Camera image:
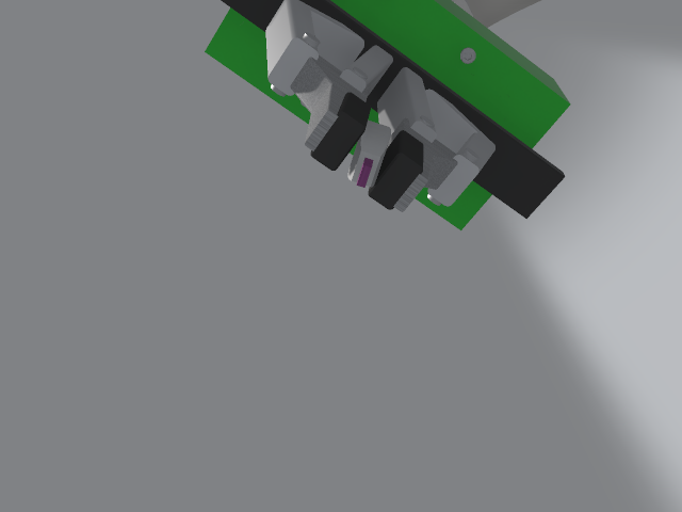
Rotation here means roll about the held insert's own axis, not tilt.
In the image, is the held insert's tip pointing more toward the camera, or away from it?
toward

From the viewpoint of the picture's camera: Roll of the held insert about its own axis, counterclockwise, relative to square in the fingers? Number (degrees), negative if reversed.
18.0

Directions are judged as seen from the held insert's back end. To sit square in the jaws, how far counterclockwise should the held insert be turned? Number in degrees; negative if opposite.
18.0

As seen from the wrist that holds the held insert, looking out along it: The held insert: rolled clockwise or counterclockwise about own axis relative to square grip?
clockwise

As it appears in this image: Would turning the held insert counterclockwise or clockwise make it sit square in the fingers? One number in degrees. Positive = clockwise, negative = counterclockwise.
18.0
